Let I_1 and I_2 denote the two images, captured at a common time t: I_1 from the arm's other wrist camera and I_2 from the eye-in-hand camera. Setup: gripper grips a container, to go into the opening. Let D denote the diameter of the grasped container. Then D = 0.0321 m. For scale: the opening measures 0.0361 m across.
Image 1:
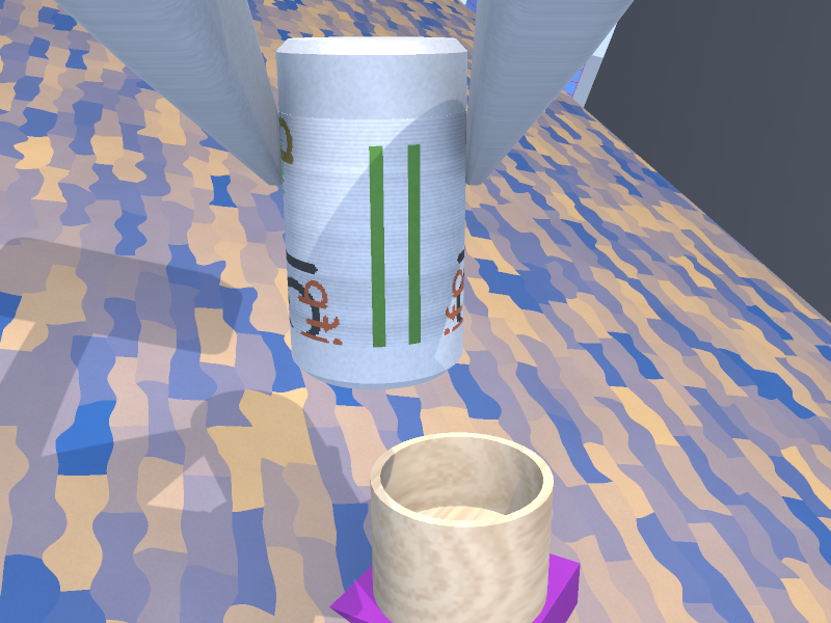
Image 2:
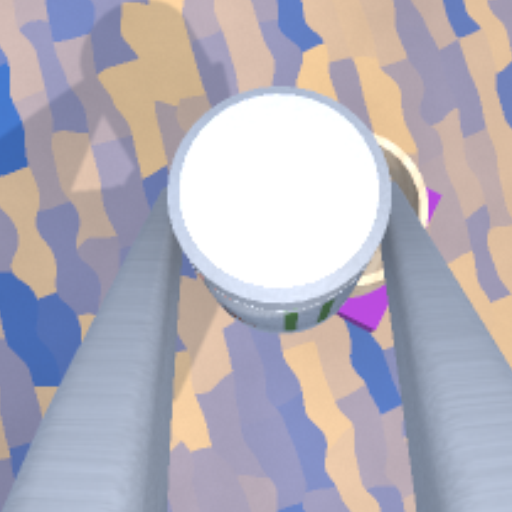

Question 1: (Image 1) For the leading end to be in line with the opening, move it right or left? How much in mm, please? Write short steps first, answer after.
Leading end at [377, 359], opening at [461, 475]
Gap along the axis ≈ 35.3 mm
Pushed straight in, it lands at [380, 519]
Its miss has a component of 80.6 px left
Scale that way ≈ 4.7 px/mm
Offset = 80.6 / 4.7 = 17.1 mm
Final answer: 17.1 mm right

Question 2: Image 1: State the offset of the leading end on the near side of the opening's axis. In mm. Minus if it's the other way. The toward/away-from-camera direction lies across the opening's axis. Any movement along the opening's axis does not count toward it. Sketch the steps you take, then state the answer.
Image 1: leading end at [377, 359], opening at [461, 475]
Image 2: leading end at [281, 257], opening at [348, 206]
Let g be the gap along the axis, d the offset away from image 1's camera, and s the offset to the right in image 1
s ≈ -17.1 mm
In image 1 it looks 21.1 mm out along the axis: 0.86 g + 0.51 d + 0.03 s = 21.1
In image 2 it looks -14.4 mm out along the axis: 0.22 g + 0.91 d + 0.35 s = -14.4
Solving: g = 35.7 mm, d = -17.9 mm
Final answer: 17.9

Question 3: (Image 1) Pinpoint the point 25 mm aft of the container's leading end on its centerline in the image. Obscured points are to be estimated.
[375, 230]

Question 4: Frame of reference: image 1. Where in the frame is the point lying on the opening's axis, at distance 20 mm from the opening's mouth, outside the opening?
[463, 393]

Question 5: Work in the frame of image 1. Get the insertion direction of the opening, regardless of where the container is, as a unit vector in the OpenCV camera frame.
[0.00, 0.94, 0.34]

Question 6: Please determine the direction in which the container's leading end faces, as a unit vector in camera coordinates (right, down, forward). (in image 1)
[0.00, 0.95, 0.32]

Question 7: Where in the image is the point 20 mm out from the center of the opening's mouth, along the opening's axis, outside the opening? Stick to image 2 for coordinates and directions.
[354, 188]

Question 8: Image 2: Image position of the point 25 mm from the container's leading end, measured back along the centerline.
[280, 233]

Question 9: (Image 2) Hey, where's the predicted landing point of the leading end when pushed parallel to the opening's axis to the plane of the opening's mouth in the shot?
[282, 278]

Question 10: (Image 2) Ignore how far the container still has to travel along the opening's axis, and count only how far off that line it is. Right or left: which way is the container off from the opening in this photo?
It's off to the left.

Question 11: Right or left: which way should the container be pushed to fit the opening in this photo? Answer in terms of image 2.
It should be pushed to the right.
